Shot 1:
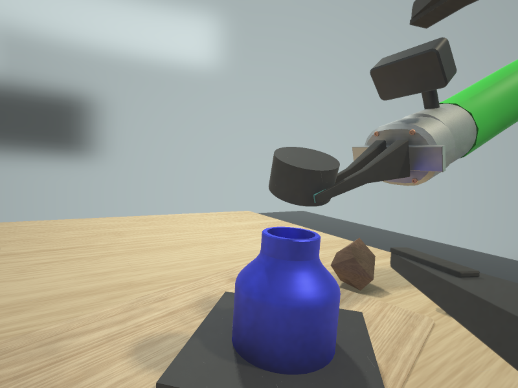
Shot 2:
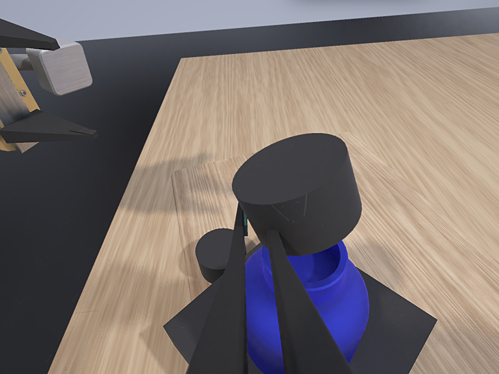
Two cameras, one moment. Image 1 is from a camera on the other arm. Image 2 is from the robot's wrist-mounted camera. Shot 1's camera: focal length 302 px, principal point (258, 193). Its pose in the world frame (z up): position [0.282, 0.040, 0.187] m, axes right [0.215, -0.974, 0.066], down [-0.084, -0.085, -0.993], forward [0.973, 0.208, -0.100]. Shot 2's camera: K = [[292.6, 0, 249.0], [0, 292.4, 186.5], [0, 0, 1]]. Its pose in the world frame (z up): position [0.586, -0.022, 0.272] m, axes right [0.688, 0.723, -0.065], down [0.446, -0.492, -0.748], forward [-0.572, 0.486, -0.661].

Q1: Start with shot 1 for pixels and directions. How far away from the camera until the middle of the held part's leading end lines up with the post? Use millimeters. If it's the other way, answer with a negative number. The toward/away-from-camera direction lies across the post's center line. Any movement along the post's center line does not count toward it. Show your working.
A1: Shot 1: lower end at (299, 191), post at (291, 232)
Shot 2: lower end at (305, 214), post at (304, 250)
Let g be the gap along the axis, d the offset away from shot 1's camera, and s the offset to the right in shot 1
s ≈ 4.2 mm
In shot 1 it looks 34.3 mm out along the axis: 0.98 g + 0.22 d = 34.3
In shot 2 it looks -0.9 mm across the axis (right is positive): 0.87 d - 0.49 s = -0.9
Solving: g = 34.7 mm, d = 1.3 mm
=> -1.3
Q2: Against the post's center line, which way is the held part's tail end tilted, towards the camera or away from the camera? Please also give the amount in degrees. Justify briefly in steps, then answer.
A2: If it were straight, the held part would be seen about 85° from end-on
It's seen about 66° from end-on
Its tail end leans 85 - 66 = 19° towards the camera, so its lower end points away from the camera
=> towards, 19°
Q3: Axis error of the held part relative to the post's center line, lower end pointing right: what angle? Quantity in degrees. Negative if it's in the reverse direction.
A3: -7
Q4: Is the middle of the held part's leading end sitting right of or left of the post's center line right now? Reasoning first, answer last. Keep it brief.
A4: Lower end at (299, 191), post at (291, 232)
Gap along the axis ≈ 34.8 mm
Pushed straight on, it lands at (296, 232)
Its miss has a component of 5.0 px right
Scale that way ≈ 1.21 px/mm
Offset = 5.0 / 1.21 = 4.1 mm
=> right
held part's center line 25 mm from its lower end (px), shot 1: (305, 163)
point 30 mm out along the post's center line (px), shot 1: (293, 197)
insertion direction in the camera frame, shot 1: [-0.07, 0.99, 0.10]
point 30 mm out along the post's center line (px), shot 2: (307, 214)
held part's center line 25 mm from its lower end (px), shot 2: (289, 172)
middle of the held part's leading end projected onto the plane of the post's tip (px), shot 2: (302, 256)
